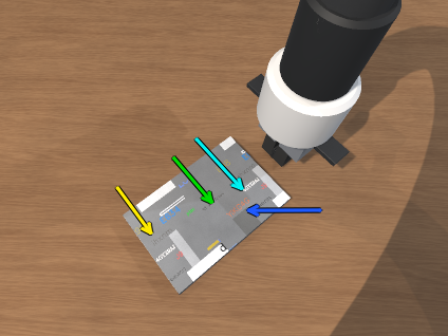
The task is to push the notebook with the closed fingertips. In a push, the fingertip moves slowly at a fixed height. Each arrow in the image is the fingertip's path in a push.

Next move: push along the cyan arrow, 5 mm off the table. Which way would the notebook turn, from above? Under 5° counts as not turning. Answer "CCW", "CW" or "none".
CW
